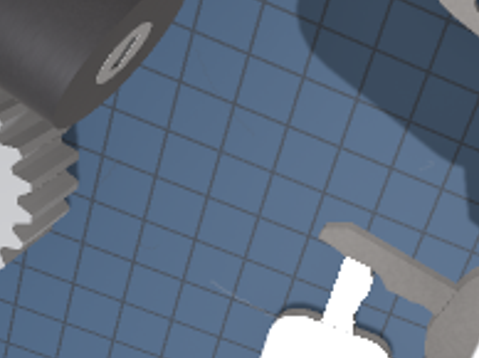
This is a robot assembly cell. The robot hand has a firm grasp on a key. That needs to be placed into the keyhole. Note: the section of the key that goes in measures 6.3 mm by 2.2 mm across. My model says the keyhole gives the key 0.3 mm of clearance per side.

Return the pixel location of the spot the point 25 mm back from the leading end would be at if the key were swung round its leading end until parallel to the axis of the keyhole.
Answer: (447, 321)
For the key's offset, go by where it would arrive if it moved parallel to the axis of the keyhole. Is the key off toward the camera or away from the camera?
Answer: toward the camera
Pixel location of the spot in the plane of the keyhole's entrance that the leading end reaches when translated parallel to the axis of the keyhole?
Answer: (98, 64)
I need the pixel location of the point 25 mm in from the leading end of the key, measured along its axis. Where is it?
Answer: (455, 306)
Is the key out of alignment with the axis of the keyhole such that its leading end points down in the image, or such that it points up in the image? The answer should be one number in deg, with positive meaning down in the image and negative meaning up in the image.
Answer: 7
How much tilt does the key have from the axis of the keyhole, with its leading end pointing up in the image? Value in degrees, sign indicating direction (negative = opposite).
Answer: -7
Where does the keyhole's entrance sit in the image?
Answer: (124, 52)
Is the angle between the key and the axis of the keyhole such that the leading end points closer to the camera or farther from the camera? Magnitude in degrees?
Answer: closer, 3°
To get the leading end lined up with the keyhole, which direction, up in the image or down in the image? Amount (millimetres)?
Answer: up, 3.7 mm
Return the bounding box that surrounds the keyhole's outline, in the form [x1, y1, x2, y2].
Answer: [108, 34, 139, 71]
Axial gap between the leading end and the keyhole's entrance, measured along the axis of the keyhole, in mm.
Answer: 39.7 mm
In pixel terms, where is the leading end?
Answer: (322, 229)
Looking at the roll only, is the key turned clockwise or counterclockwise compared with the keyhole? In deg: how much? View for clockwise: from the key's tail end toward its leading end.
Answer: Unclear from this view: somewhere between 15° clockwise and 14° counterclockwise. I'd look again from closer, or from another side.
